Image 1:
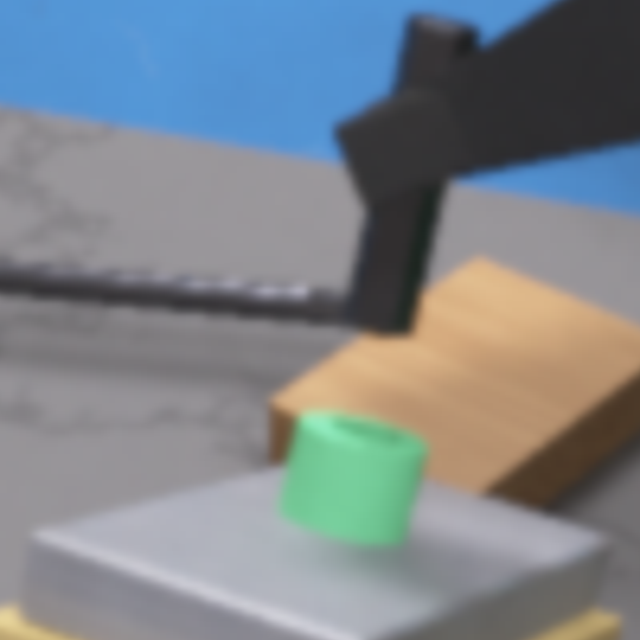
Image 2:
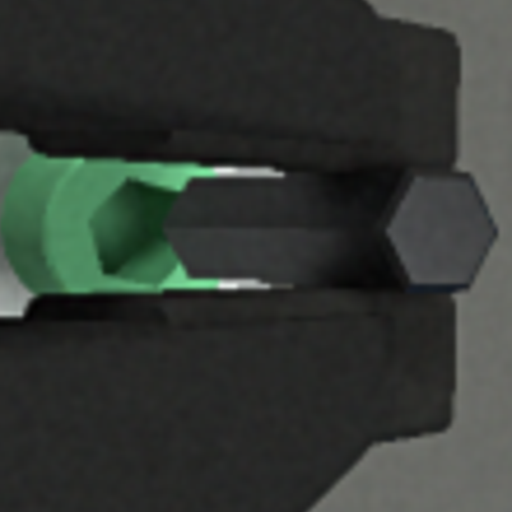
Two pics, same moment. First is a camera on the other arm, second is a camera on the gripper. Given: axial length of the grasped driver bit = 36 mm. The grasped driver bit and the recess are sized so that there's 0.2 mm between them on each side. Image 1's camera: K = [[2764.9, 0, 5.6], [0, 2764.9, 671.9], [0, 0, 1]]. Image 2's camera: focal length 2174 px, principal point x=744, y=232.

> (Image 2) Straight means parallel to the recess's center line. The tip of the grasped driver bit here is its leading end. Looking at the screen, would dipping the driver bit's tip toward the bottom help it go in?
No
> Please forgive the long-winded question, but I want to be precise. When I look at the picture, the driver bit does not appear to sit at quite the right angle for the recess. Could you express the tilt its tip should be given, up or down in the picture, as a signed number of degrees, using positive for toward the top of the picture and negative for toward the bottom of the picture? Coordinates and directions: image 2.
+4°
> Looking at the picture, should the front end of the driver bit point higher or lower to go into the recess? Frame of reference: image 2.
higher
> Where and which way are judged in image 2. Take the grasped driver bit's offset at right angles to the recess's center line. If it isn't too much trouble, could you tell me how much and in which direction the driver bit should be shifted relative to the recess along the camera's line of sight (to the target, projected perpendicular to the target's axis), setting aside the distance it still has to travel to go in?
1 mm toward the camera
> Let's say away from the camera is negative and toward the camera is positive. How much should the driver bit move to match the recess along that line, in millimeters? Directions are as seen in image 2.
+1 mm
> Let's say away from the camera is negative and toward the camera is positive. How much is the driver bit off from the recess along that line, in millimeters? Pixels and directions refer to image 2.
-1 mm
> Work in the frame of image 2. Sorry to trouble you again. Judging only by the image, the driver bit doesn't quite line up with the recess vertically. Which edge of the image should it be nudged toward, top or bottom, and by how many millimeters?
Bottom, 1 mm
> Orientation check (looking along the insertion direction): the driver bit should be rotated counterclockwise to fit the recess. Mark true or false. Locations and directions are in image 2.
False
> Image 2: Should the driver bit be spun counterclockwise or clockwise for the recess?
Clockwise
